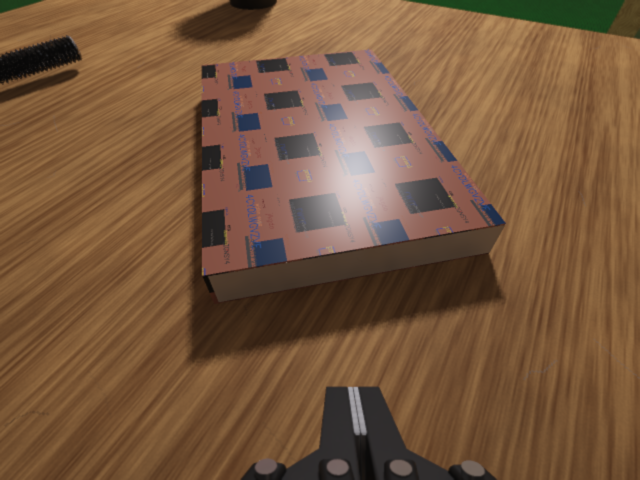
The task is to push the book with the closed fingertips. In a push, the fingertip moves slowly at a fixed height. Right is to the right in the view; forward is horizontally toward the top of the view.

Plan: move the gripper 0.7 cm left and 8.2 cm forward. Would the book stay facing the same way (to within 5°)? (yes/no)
yes
